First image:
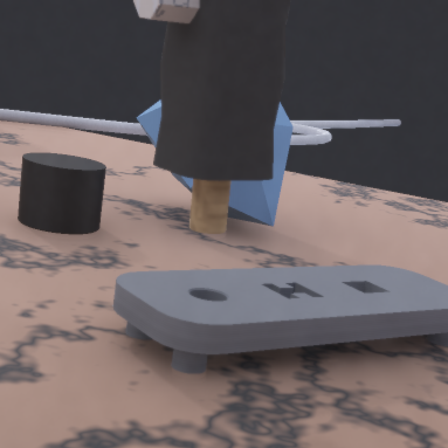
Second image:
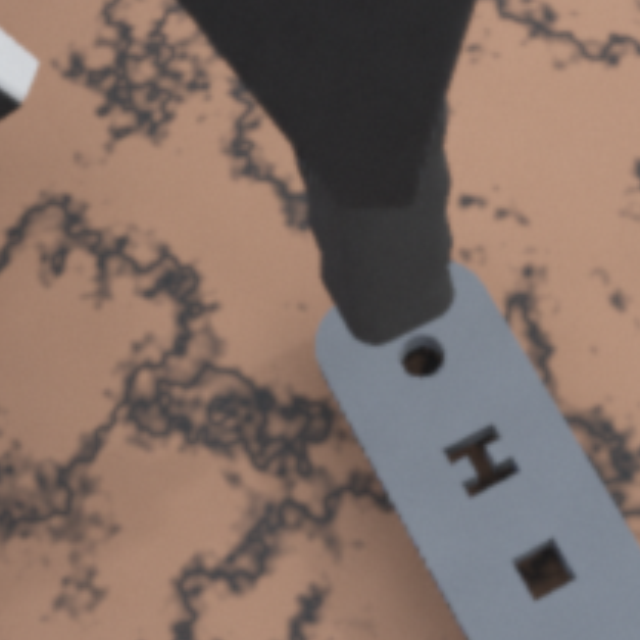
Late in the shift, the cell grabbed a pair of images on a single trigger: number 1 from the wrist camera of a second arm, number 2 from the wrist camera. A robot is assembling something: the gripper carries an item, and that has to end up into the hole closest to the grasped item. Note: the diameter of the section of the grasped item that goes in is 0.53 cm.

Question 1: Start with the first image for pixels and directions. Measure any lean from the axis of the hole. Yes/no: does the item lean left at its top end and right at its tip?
yes
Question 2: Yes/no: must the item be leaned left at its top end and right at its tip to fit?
no
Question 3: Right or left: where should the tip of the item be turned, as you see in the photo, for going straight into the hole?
left
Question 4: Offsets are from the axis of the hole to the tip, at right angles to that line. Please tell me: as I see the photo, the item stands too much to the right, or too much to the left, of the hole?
Too much to the left
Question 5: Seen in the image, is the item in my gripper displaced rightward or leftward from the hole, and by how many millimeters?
Leftward, 1.6 mm
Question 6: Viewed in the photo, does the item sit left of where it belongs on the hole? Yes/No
Yes
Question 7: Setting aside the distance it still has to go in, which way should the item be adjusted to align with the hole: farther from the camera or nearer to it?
Farther
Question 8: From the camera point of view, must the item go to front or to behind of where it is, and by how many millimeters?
To behind, 3.9 mm
